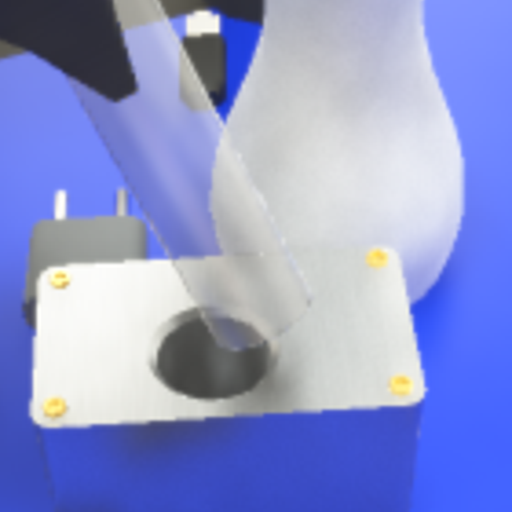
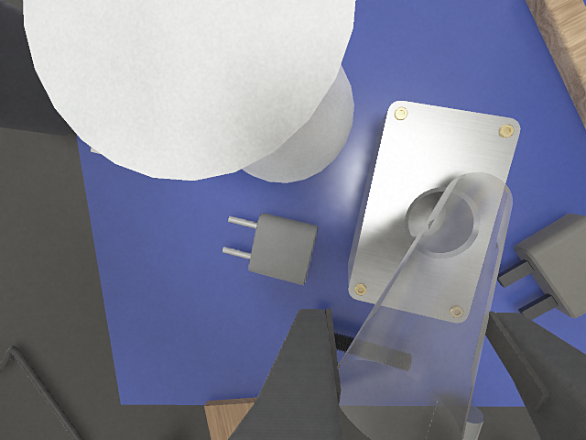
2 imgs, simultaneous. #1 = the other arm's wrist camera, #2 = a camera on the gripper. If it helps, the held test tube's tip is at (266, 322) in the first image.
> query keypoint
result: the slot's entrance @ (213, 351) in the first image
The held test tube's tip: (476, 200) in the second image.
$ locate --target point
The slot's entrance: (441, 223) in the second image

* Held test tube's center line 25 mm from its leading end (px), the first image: (214, 227)
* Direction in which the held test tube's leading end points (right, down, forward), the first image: [0.47, 0.78, 0.42]
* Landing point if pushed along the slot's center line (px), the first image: (267, 366)
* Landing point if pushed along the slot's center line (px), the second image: (463, 198)
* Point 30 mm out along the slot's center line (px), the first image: (207, 255)
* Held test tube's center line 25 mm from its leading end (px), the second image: (464, 229)
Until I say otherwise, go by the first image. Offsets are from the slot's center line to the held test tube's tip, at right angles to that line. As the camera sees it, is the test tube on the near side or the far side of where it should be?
the near side
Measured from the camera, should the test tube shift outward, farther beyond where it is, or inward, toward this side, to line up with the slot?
Outward
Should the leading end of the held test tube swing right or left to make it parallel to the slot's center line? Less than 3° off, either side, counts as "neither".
Left
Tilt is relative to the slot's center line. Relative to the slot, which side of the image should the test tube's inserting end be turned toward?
Left
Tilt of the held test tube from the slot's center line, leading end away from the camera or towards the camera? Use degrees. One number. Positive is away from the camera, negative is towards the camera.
-22
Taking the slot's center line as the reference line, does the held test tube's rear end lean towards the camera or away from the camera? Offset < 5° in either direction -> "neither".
Away
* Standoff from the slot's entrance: 15 mm
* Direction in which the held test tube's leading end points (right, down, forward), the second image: [0.55, -0.43, 0.72]
